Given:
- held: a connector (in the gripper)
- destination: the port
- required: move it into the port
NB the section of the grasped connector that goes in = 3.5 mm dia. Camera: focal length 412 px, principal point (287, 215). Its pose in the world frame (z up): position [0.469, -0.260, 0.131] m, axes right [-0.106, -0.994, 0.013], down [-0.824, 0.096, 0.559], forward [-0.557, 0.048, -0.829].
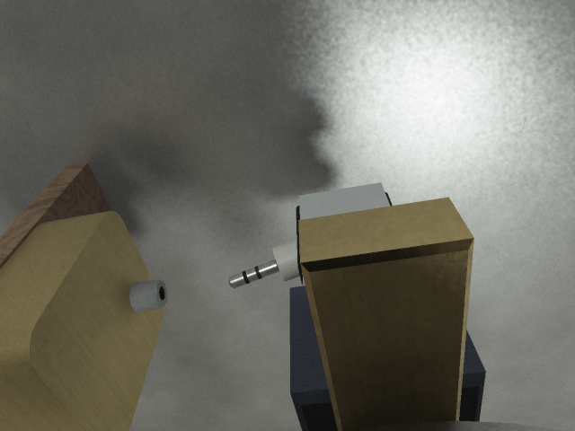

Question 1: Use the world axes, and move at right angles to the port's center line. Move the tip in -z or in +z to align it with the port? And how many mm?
0 mm
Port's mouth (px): (162, 293)
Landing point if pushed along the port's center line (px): (162, 293)

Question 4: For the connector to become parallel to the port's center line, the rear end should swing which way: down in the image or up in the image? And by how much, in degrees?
Down, 12°

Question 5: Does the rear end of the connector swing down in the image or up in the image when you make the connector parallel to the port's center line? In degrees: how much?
Down, 12°
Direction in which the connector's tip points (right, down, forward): [-0.93, 0.36, 0.03]

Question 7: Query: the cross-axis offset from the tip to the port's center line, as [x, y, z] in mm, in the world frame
[0.1, 0.0, 0.0]
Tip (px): (230, 283)

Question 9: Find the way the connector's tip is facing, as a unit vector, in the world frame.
[-0.21, 0.96, 0.17]
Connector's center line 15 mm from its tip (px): (282, 263)
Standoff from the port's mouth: 19 mm
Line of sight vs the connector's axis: 78°

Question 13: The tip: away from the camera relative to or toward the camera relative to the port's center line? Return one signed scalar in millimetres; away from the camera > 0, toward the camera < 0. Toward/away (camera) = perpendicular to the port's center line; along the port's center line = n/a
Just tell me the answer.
0

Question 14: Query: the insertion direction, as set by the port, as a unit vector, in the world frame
[-0.08, 1.00, 0.00]
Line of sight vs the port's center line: 67°
